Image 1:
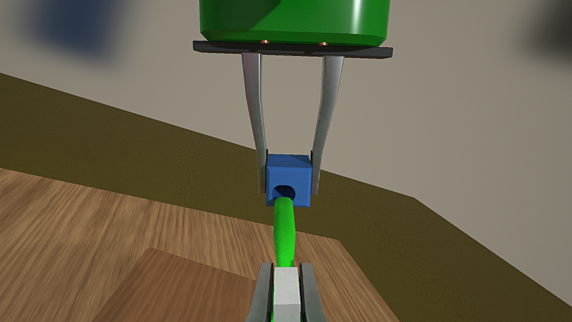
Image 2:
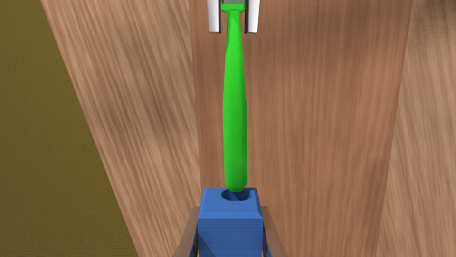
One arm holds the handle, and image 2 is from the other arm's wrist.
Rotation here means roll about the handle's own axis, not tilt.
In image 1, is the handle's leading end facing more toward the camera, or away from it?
away
